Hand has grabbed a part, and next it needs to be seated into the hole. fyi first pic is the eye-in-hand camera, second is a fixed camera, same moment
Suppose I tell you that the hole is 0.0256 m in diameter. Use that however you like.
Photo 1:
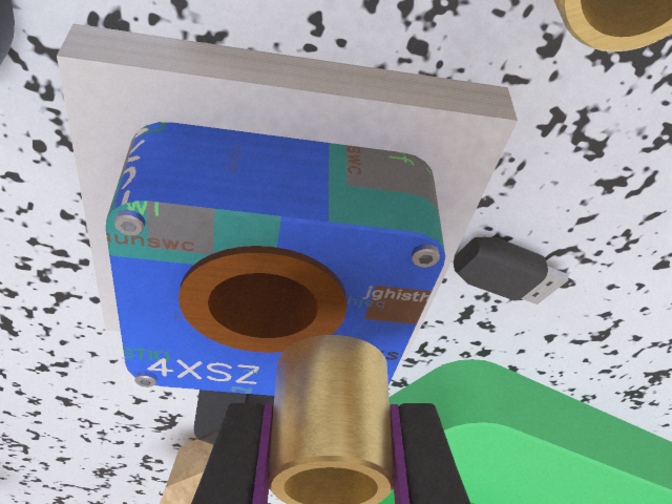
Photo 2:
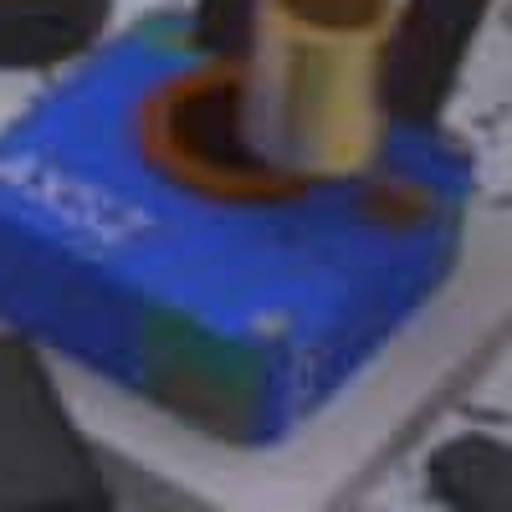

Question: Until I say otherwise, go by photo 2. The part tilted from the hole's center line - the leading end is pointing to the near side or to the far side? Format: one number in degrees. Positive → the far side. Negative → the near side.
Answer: -2.8
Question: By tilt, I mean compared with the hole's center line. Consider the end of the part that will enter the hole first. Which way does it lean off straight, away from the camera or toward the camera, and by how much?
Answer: Toward the camera, 2.8°
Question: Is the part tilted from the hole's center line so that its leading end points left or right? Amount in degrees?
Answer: Left, 0.5 degrees
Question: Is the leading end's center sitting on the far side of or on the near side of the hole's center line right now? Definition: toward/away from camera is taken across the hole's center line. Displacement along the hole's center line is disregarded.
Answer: Near side
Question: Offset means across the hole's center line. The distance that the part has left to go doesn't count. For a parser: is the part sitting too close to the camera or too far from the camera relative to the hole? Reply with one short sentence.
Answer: It is too close to the camera.
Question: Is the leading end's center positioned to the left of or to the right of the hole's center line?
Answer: Right
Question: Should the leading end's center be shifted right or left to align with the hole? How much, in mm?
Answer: Left, 13 mm
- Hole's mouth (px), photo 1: (263, 307)
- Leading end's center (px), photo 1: (332, 367)
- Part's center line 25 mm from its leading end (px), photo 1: (331, 471)
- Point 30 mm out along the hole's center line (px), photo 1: (252, 427)
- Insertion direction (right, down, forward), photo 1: [0.00, -0.76, 0.65]
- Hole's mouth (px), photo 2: (237, 126)
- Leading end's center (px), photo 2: (310, 130)
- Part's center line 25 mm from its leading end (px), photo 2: (328, 17)
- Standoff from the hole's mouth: 12 mm
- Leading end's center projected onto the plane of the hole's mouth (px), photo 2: (302, 179)
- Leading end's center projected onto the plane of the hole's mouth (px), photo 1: (332, 326)
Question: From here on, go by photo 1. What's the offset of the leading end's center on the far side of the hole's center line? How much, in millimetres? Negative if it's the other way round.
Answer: 6
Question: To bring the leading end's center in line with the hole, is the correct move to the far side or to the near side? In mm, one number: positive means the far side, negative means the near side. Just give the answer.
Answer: -6
